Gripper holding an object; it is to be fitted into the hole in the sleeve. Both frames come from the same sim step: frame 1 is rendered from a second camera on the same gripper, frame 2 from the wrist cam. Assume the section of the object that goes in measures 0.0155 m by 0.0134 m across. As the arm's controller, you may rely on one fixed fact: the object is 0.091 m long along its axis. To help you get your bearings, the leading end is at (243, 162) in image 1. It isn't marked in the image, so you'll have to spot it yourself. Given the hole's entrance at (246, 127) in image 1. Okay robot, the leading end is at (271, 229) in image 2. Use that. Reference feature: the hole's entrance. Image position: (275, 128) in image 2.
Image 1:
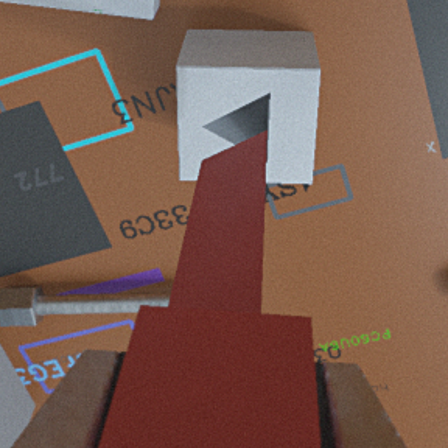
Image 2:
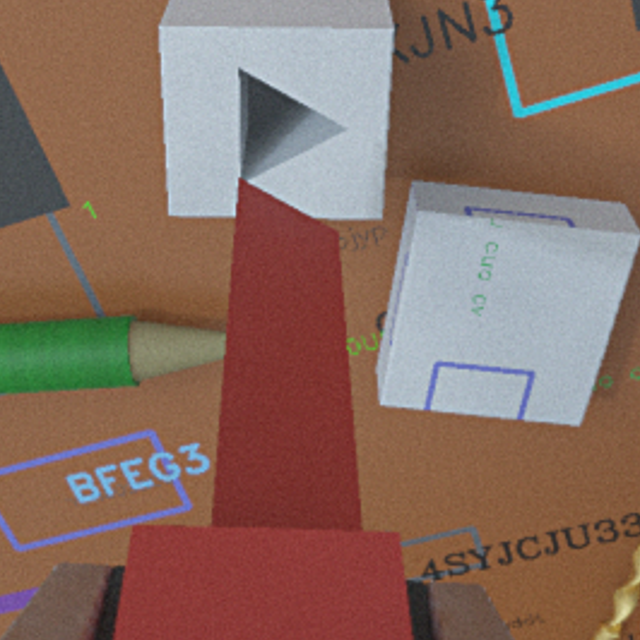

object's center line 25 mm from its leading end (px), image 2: (268, 340)
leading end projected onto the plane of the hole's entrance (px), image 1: (246, 113)

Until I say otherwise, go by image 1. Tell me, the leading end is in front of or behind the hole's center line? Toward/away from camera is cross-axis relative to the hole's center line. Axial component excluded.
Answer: in front

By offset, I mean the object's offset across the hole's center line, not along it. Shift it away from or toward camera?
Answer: Away

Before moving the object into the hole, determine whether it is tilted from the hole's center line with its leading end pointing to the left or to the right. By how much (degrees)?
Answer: 1° right
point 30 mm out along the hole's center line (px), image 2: (269, 219)
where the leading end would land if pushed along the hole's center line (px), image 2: (276, 151)
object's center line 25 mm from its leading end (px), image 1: (237, 222)
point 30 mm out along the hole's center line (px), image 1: (243, 189)

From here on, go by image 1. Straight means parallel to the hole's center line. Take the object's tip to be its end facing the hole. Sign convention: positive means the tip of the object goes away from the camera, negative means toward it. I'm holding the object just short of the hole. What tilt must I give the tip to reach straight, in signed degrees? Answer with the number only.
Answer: -2
